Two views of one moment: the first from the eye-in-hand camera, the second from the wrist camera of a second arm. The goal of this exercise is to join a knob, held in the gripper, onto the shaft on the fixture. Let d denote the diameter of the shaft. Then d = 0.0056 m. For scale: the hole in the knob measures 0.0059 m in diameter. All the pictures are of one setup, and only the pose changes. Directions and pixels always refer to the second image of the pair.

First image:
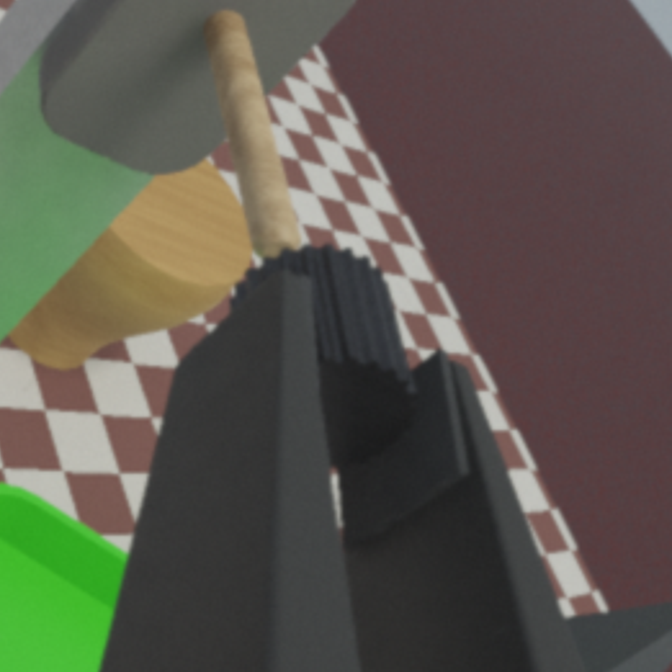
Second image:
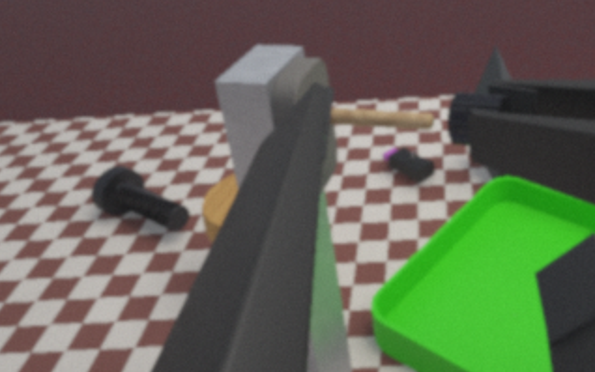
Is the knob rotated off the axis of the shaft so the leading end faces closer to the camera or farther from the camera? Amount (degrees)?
farther, 9°
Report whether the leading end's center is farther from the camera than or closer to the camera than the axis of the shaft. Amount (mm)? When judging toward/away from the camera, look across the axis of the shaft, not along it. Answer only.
farther, 1 mm
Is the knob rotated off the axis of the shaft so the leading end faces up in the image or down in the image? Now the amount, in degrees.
up, 2°
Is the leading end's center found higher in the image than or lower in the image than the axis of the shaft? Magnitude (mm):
higher, 2 mm
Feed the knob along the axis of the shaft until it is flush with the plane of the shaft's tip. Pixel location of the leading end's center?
(434, 116)

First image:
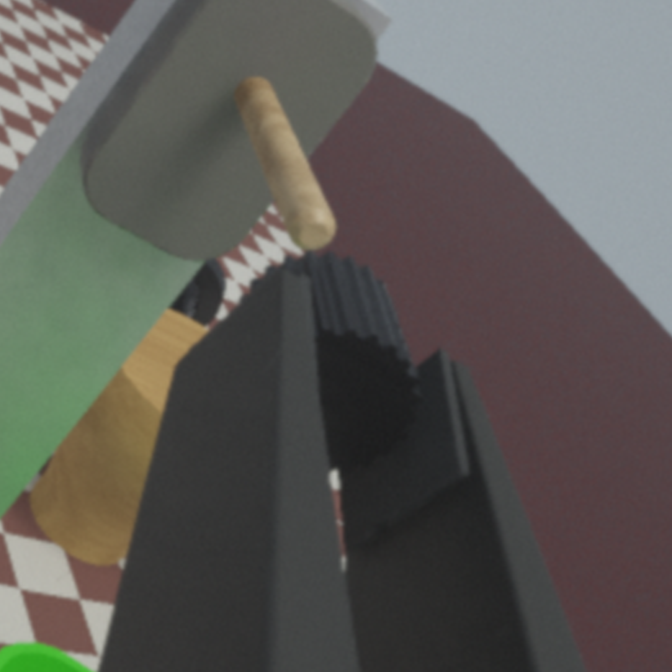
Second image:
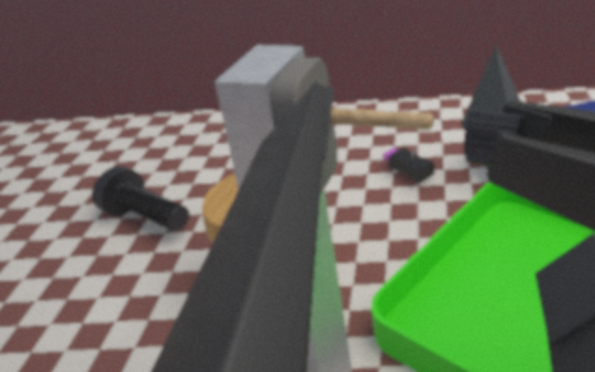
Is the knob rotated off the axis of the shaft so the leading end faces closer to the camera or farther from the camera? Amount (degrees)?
farther, 7°
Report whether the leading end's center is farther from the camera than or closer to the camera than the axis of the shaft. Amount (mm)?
farther, 2 mm
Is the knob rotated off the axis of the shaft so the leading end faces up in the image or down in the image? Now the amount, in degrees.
up, 4°
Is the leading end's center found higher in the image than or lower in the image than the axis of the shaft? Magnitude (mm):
lower, 4 mm
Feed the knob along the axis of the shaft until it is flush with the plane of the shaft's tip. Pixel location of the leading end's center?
(433, 133)

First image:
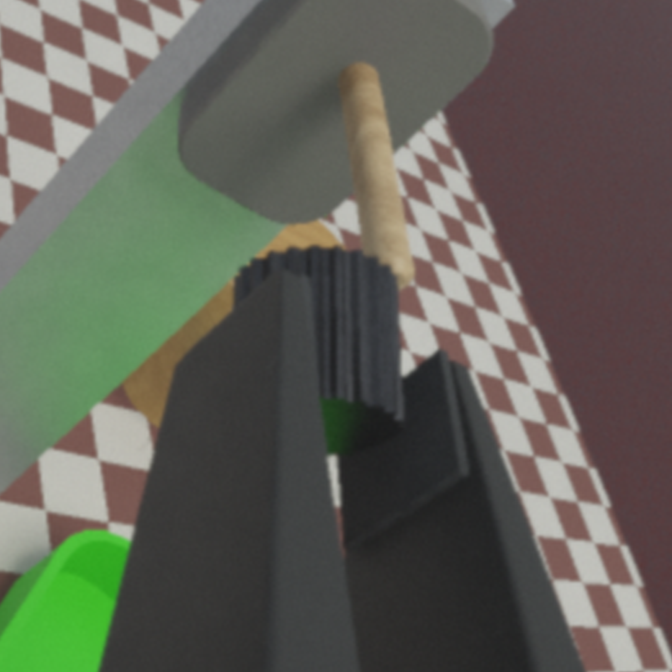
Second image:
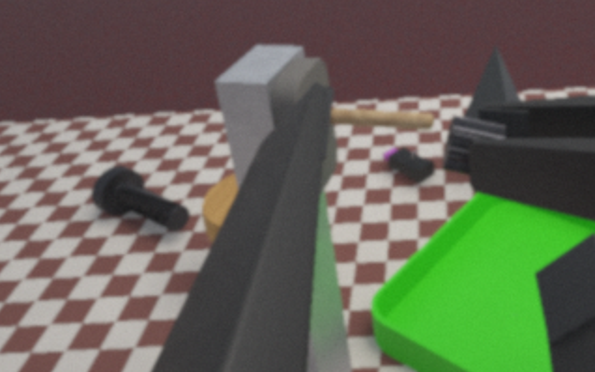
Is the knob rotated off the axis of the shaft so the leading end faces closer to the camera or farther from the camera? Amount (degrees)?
closer, 16°
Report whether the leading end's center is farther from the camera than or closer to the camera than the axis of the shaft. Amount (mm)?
closer, 10 mm
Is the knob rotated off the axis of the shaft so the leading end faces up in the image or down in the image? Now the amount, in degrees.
up, 9°
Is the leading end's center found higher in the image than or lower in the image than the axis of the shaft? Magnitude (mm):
lower, 6 mm
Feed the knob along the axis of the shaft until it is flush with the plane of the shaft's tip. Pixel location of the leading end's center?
(425, 140)

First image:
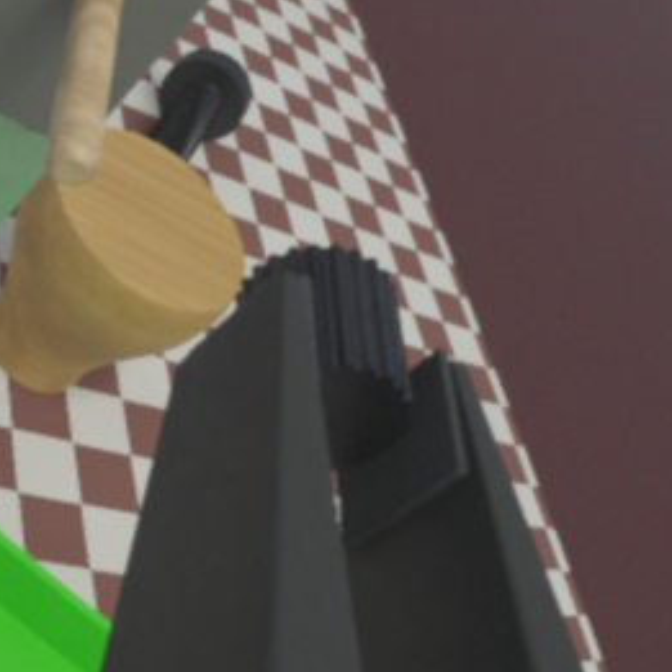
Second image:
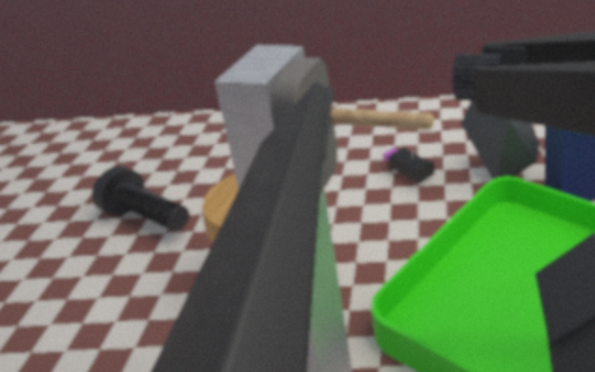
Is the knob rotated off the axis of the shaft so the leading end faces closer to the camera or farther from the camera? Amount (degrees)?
0°
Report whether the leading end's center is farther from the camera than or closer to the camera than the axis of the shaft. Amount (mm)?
farther, 25 mm
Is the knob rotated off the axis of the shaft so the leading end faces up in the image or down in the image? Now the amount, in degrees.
0°
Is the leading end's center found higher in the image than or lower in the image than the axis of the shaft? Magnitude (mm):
higher, 16 mm
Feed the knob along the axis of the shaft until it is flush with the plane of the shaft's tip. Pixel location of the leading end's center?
(449, 76)
